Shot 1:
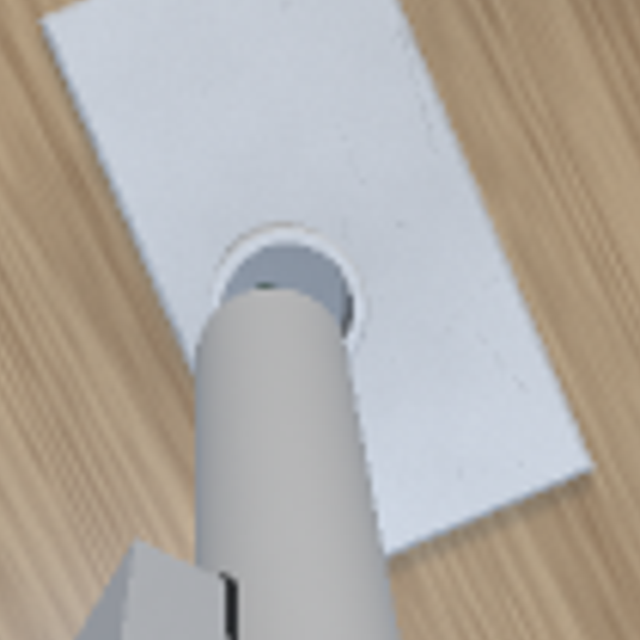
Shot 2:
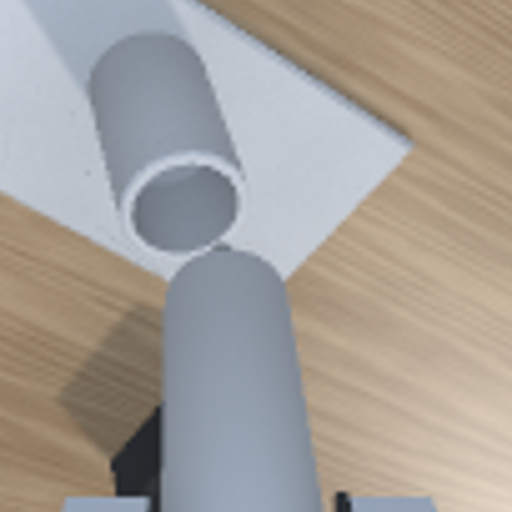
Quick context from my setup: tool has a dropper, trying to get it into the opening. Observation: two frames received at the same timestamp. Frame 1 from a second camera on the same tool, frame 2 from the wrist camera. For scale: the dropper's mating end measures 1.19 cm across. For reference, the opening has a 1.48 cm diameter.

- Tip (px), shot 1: (265, 293)
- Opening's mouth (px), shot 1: (287, 309)
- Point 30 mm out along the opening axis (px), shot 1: (294, 329)
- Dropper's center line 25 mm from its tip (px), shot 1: (273, 389)
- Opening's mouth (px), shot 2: (185, 209)
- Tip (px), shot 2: (222, 250)
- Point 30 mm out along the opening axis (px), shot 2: (229, 354)
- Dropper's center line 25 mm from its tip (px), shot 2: (228, 331)
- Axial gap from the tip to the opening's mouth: 8.7 mm
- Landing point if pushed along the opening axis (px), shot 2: (209, 212)
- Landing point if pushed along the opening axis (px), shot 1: (264, 288)
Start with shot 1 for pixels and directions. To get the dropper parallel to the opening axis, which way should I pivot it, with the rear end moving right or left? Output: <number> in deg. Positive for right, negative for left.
-1
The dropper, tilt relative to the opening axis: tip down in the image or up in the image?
Up
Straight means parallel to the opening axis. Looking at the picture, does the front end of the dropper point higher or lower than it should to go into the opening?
higher
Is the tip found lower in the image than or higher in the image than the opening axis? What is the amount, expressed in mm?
2.3 mm higher
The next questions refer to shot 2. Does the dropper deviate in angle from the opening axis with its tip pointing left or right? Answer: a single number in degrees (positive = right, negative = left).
5
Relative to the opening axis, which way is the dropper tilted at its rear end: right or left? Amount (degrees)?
5° left
